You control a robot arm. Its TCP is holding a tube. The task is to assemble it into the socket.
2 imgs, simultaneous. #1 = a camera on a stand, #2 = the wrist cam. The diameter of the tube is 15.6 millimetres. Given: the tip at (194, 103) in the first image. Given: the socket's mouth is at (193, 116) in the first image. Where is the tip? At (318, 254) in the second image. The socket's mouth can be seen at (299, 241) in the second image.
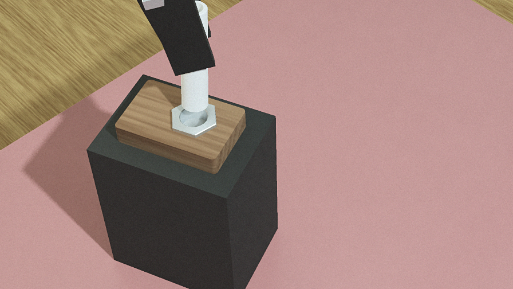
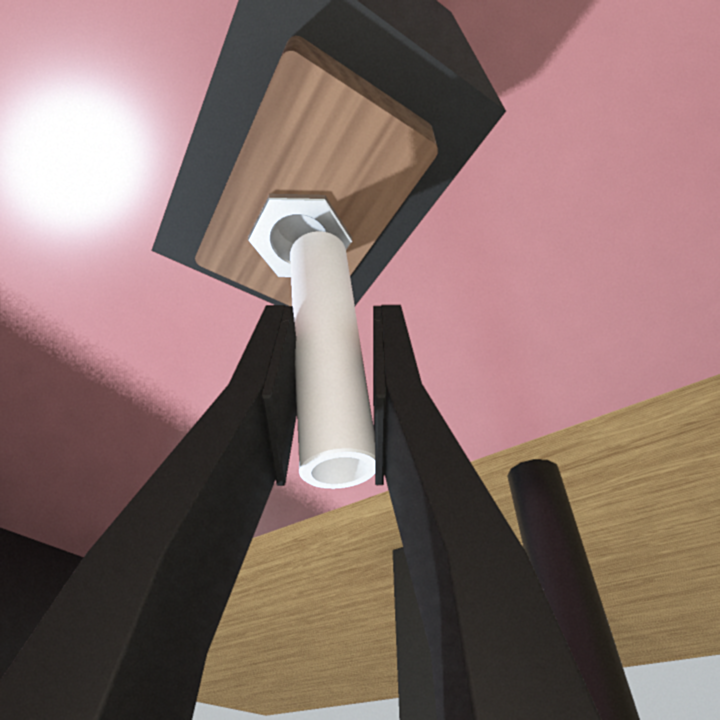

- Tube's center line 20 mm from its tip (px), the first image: (194, 76)
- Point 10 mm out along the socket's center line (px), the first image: (192, 104)
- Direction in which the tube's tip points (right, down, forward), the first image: [-0.03, 0.75, 0.66]
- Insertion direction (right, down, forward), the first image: [0.03, 0.66, 0.75]
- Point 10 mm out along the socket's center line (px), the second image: (296, 261)
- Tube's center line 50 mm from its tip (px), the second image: (332, 399)
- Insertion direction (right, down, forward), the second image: [0.00, -0.72, 0.70]
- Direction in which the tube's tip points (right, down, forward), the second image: [-0.12, -0.76, 0.64]
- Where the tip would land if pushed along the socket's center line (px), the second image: (319, 245)
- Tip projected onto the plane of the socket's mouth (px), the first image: (195, 109)
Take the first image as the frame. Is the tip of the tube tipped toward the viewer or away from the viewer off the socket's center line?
Toward
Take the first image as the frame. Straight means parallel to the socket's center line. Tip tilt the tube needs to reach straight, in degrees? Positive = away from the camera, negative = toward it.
+7°
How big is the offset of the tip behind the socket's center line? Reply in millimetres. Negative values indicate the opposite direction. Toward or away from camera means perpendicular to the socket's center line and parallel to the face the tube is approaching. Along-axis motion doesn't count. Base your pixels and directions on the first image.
5.5
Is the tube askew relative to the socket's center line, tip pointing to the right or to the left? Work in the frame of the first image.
Left
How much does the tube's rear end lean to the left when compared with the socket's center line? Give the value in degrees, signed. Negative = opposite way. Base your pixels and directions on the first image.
-4
